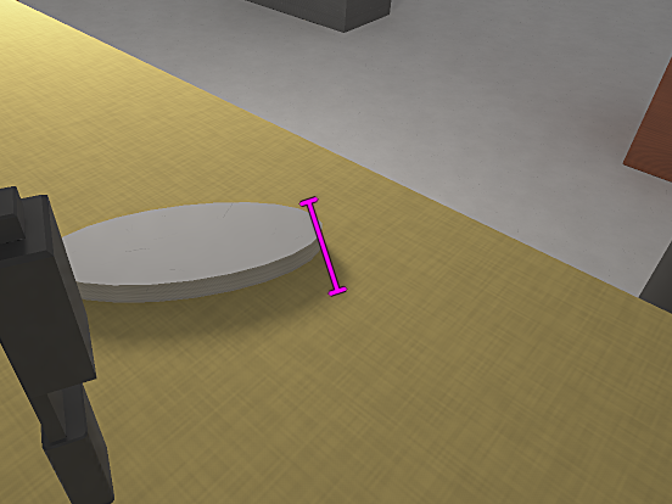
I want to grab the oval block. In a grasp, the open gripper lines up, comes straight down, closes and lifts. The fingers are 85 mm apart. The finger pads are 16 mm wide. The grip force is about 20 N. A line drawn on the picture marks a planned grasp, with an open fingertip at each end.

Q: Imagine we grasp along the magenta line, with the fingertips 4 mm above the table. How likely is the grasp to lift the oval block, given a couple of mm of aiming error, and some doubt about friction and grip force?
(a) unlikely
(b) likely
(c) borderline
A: a
